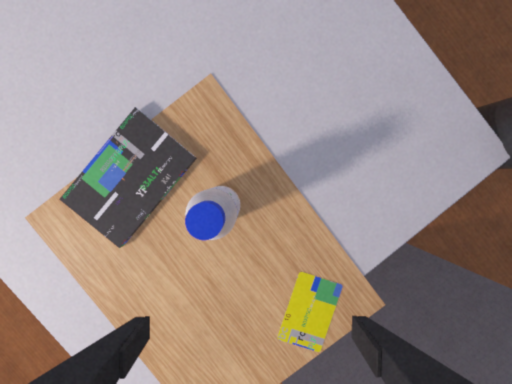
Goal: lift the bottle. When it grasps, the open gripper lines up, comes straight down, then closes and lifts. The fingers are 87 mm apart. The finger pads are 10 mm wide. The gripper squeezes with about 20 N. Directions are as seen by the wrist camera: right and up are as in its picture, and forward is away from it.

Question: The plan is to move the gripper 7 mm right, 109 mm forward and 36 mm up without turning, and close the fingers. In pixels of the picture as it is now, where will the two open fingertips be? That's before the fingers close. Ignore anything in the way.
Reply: [207, 219] and [316, 219]

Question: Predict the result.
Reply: A finger hits the bottle on the way in.
